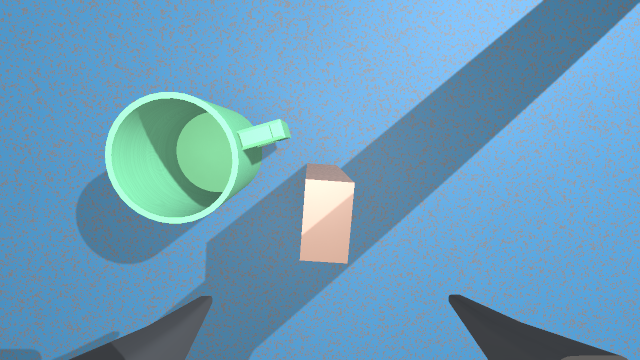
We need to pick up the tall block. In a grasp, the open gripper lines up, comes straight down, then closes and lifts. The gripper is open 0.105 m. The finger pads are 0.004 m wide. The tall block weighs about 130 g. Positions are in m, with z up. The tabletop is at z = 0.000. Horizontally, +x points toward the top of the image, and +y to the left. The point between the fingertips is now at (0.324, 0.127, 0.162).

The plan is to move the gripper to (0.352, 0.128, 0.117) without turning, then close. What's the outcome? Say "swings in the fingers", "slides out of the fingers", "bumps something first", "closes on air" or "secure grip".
secure grip

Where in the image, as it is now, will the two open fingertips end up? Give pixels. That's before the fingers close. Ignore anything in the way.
(230, 213) and (417, 214)

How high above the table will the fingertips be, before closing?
0.117 m

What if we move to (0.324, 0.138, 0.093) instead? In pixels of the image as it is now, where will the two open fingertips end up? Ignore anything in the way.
(224, 250) and (388, 249)

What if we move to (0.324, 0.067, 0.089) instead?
(336, 247) and (495, 247)

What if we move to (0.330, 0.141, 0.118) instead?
(207, 253) and (394, 252)

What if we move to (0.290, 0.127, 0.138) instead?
(227, 341) and (427, 339)
